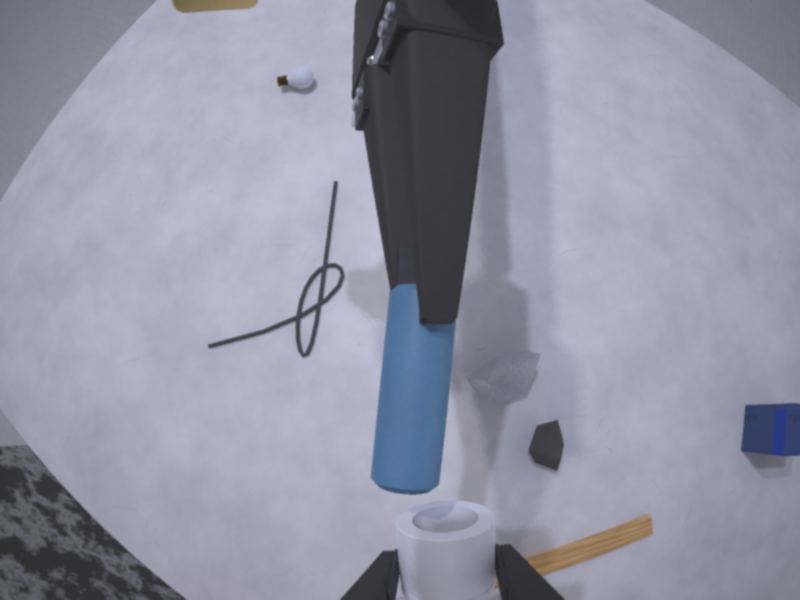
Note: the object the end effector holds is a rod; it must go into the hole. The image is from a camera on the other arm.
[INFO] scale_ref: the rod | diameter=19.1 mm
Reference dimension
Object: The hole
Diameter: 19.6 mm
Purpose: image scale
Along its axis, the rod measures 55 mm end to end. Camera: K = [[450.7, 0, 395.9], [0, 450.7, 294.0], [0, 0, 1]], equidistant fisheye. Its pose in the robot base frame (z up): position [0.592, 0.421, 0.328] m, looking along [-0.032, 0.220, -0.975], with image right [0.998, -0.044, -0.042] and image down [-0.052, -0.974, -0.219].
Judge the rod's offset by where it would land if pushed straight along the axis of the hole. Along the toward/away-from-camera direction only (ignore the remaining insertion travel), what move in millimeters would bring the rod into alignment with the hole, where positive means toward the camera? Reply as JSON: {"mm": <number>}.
{"mm": -5}
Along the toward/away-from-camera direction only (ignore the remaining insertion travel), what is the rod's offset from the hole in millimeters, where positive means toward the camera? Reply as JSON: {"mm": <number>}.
{"mm": 5}
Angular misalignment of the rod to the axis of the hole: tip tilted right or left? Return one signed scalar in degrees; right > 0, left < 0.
-9
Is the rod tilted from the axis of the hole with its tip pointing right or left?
left
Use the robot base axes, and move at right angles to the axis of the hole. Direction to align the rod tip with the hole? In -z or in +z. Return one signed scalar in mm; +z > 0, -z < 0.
-4
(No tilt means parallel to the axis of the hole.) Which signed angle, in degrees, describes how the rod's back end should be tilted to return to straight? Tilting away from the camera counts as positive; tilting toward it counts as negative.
-4°
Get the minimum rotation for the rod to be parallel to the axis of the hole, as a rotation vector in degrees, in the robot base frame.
[4, -1, 9]
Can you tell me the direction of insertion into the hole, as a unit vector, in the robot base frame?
[0.02, -0.99, -0.15]
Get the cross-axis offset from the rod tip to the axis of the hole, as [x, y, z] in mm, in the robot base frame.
[11.2, 0.8, -4.4]
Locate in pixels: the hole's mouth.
(445, 518)
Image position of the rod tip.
(404, 486)
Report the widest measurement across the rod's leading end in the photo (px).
54 px
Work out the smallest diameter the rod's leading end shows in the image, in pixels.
15 px
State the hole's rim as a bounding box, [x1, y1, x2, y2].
[412, 505, 478, 532]
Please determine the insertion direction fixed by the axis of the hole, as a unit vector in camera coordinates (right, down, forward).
[0.07, 0.99, -0.08]
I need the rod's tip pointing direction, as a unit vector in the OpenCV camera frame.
[-0.10, 0.98, -0.14]
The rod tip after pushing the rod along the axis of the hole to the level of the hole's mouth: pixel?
(407, 527)
